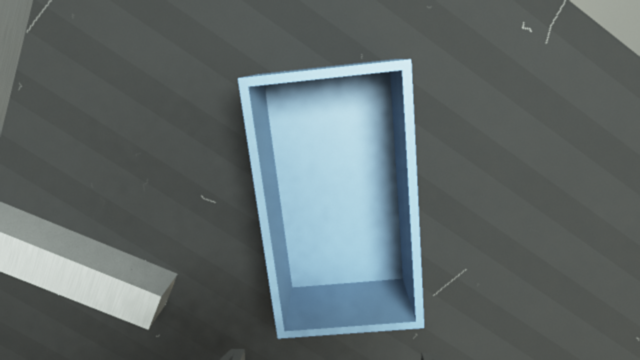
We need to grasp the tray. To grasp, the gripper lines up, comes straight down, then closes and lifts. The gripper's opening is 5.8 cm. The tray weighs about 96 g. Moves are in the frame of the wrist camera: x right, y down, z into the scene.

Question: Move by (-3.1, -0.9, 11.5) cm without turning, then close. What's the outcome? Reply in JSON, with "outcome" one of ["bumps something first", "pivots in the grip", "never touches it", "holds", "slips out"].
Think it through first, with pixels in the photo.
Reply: Open fingertips: (226, 264) and (324, 265)
Their height above the table: 1.5 cm
Way in: clear.
The fingers overlap it by 3.4 cm from their tips.
Width at the pads: 0.4 cm
Once gripped, the pads press on it head-on.
Weight: about 96 g
Center of mass: (337, 193), 5.6 cm horizontally from the middle of where it's gripped
The pads can hold that.
Answer: {"outcome": "holds"}

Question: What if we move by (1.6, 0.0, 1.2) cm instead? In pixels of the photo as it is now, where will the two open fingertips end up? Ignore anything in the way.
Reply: (295, 343) and (458, 346)
